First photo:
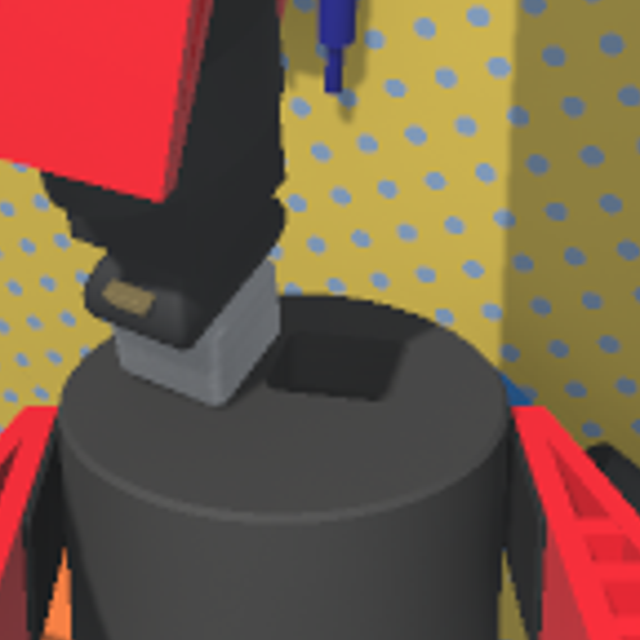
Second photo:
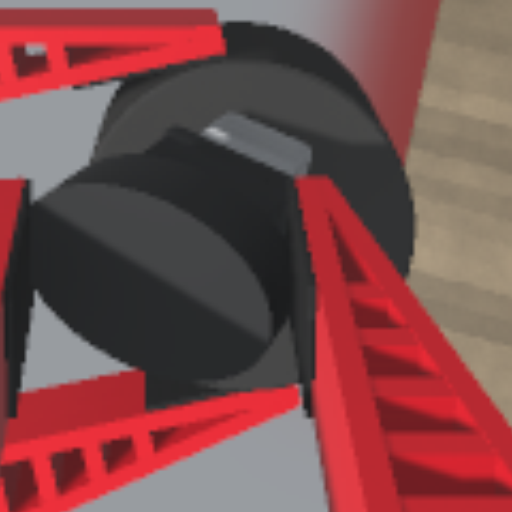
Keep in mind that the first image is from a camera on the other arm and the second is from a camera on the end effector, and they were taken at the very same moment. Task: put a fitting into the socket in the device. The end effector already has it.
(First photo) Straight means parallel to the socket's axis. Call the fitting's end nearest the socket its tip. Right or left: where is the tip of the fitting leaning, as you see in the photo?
right

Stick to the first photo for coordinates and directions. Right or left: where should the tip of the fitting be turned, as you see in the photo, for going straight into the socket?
left

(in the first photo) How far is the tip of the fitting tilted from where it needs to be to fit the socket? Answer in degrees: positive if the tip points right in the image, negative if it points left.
+4°

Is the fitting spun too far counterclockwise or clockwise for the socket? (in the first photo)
Clockwise

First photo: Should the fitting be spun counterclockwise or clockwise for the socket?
Counterclockwise

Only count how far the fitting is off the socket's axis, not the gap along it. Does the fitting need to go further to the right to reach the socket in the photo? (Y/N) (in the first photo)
Y

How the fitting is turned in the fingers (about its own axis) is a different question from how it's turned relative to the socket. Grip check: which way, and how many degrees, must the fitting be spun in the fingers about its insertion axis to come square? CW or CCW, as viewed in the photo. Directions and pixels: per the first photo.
CCW 19°

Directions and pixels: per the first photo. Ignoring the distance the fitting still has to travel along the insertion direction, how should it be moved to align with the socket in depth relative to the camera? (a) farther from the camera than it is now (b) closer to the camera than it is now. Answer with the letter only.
a

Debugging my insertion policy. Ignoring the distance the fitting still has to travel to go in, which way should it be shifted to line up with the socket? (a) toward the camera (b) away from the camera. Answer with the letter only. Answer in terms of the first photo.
b

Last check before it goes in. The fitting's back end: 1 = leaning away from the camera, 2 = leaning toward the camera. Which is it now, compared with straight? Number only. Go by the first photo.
2

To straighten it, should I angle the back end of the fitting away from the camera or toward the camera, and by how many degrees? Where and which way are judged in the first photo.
Away from the camera, 19 degrees
